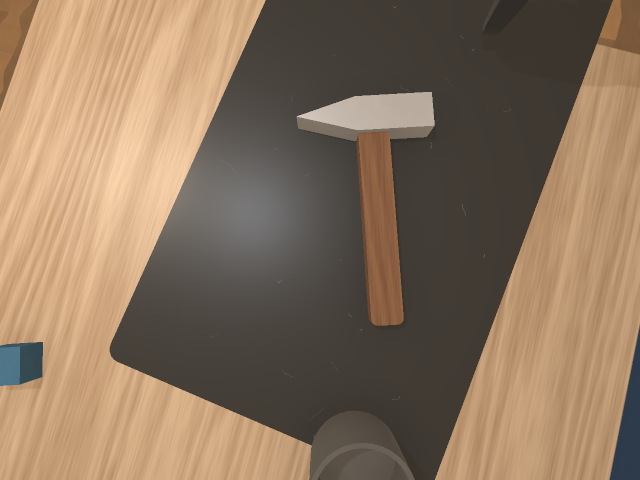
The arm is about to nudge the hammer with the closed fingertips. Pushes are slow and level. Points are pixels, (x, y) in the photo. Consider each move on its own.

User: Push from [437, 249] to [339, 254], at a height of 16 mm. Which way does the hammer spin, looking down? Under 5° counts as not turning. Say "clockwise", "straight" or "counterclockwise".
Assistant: clockwise

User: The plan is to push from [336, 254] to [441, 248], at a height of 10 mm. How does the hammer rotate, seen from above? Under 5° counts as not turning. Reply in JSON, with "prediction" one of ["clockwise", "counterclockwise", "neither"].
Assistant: {"prediction": "counterclockwise"}

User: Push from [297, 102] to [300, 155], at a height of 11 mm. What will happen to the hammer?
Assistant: It slides, and turns counterclockwise by about 25° (seen from above).

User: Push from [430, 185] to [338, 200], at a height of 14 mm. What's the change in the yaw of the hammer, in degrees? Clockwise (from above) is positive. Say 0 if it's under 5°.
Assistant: 37

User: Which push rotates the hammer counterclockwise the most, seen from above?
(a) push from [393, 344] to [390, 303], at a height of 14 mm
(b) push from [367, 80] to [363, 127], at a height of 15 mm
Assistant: (b)

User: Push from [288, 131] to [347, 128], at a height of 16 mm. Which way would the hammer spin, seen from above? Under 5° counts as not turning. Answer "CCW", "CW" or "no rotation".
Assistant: CW

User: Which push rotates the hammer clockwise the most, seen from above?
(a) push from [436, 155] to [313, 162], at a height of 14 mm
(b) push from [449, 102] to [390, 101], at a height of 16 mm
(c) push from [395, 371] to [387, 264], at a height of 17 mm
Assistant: (a)

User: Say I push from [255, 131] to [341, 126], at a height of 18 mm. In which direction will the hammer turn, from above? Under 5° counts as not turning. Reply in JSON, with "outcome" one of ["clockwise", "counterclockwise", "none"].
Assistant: {"outcome": "clockwise"}

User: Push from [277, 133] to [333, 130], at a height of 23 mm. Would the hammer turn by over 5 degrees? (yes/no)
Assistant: no
